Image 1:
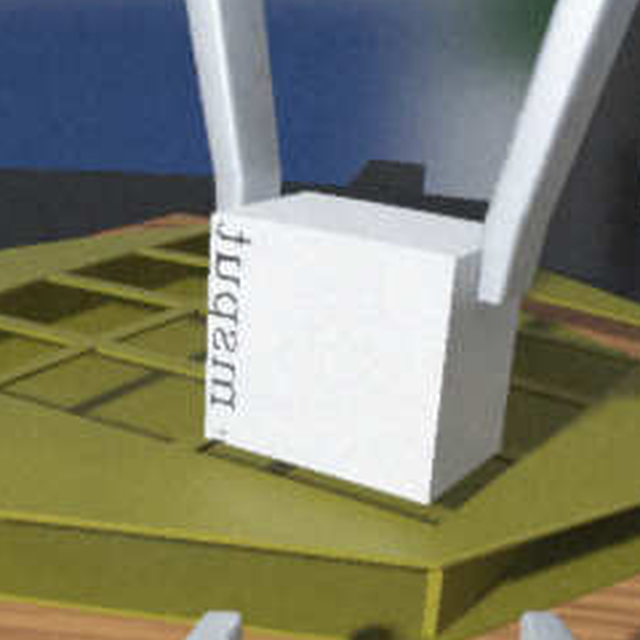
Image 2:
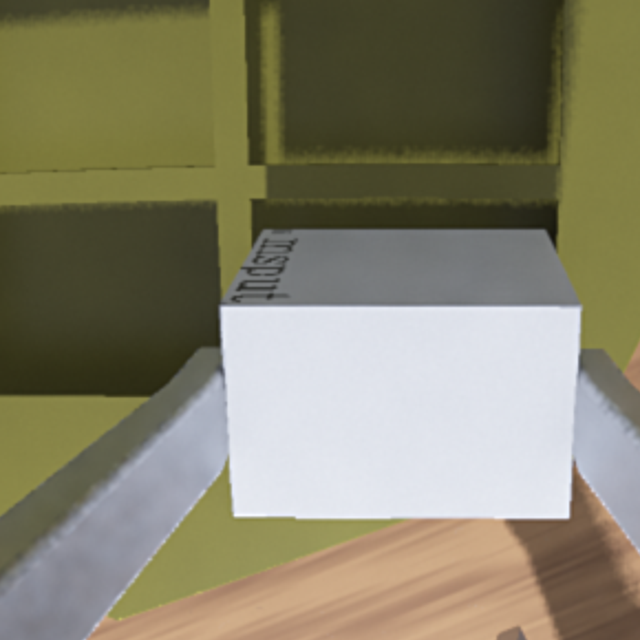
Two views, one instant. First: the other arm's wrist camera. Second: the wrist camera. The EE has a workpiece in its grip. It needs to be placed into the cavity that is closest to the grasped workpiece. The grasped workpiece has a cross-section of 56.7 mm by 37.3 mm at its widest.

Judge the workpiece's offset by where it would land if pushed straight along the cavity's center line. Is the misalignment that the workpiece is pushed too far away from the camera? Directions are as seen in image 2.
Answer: Yes
